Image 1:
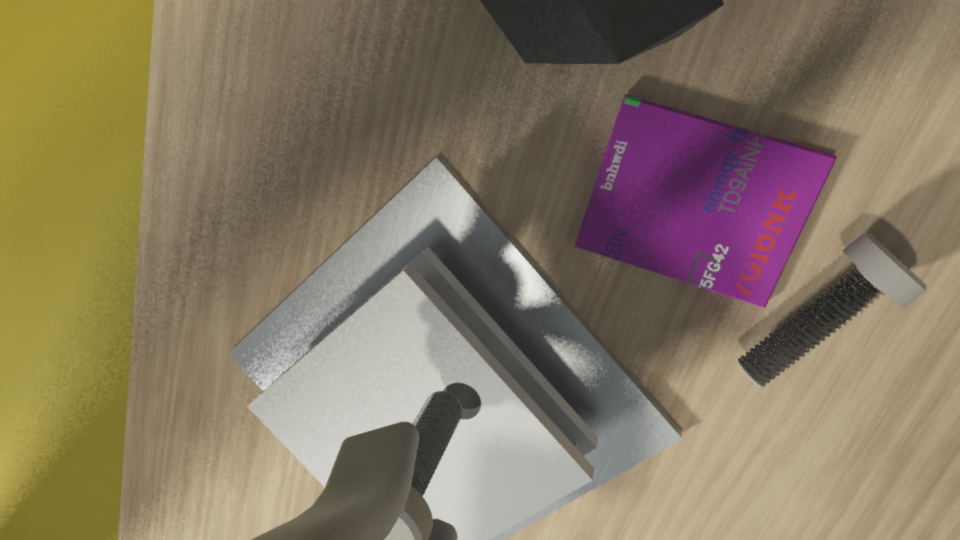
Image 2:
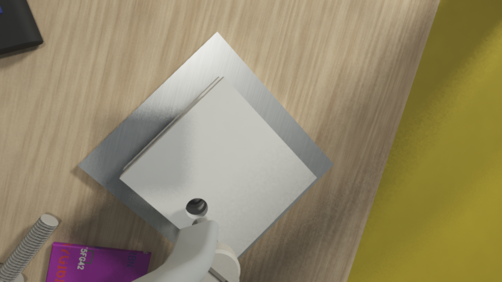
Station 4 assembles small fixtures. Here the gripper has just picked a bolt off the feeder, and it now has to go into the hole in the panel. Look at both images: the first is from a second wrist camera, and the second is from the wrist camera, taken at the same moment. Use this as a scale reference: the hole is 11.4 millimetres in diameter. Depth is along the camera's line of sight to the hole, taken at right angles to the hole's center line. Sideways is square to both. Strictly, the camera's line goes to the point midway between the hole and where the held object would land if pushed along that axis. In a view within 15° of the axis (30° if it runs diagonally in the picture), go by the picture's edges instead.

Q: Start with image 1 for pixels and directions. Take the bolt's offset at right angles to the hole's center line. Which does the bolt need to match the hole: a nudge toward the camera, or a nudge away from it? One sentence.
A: It needs a nudge away from the camera.
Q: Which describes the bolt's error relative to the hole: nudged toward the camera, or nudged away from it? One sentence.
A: It's nudged toward the camera.
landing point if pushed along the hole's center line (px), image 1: (456, 385)
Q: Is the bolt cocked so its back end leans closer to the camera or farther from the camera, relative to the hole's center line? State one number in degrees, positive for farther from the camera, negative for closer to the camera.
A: +1.9
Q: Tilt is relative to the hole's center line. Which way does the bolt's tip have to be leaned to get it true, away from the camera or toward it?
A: Away
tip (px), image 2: (201, 226)
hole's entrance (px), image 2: (196, 208)
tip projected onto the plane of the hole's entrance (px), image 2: (199, 217)
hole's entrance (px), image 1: (460, 401)
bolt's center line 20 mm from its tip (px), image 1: (418, 456)
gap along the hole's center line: 11.0 mm
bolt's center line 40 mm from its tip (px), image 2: (213, 267)
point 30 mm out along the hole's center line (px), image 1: (425, 469)
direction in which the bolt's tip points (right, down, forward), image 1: [0.25, -0.37, 0.90]
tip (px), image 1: (444, 406)
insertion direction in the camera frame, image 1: [0.24, -0.34, 0.91]
